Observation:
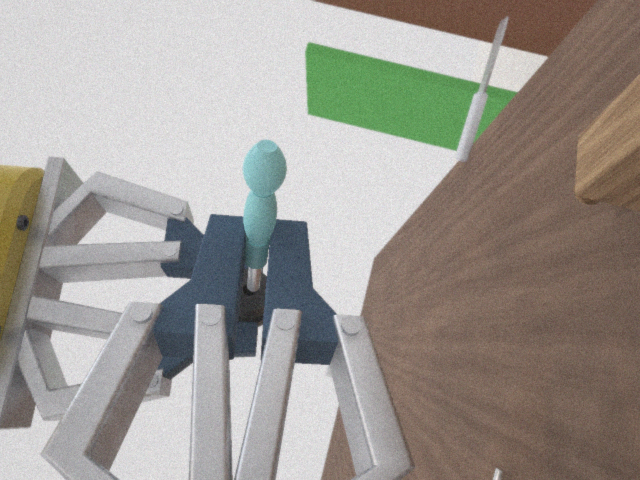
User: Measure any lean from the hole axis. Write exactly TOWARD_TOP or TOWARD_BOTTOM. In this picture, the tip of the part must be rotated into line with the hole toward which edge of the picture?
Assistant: TOWARD_TOP
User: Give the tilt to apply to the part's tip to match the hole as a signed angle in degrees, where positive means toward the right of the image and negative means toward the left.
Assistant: +3°
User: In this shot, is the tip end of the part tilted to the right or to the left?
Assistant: It's tilted to the left.
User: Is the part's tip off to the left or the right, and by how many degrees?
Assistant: The left, 3°
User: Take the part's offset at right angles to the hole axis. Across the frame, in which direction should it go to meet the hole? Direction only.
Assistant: left
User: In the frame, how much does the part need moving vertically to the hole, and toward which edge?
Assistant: 1.1 mm, toward the top edge
